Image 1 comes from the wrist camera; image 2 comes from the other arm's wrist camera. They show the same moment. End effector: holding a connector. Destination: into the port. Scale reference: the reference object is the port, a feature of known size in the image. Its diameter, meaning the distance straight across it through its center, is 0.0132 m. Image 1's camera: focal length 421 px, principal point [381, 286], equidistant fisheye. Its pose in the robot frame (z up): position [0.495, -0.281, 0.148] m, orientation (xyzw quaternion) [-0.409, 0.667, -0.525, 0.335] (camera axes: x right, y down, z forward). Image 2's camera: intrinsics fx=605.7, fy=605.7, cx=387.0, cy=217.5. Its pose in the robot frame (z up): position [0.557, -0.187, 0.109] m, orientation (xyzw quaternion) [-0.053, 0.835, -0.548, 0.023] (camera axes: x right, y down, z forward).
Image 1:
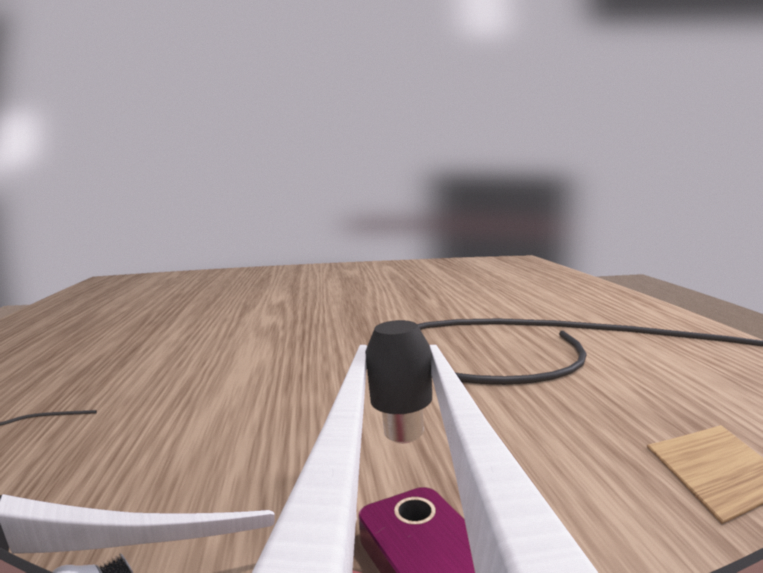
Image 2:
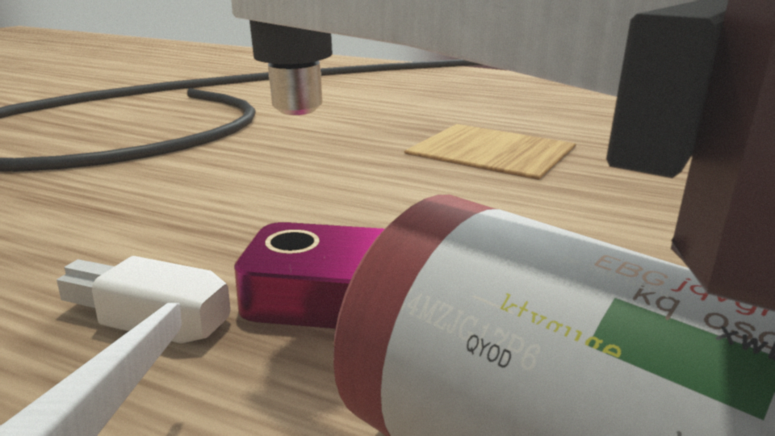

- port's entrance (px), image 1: [414, 510]
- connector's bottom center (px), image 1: [404, 435]
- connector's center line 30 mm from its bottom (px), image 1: [397, 351]
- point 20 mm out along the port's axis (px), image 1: [416, 471]
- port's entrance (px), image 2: [292, 241]
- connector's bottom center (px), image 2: [298, 110]
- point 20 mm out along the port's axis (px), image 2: [289, 178]
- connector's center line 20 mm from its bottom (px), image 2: [291, 30]
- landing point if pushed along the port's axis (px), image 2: [303, 254]
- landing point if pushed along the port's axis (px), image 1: [403, 525]
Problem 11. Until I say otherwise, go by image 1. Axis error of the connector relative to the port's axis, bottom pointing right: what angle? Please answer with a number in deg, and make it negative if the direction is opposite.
4
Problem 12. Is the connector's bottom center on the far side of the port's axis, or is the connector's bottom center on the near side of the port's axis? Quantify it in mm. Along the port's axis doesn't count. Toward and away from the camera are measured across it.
near side, 8.9 mm
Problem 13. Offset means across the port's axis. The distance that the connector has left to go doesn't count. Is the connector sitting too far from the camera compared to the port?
No
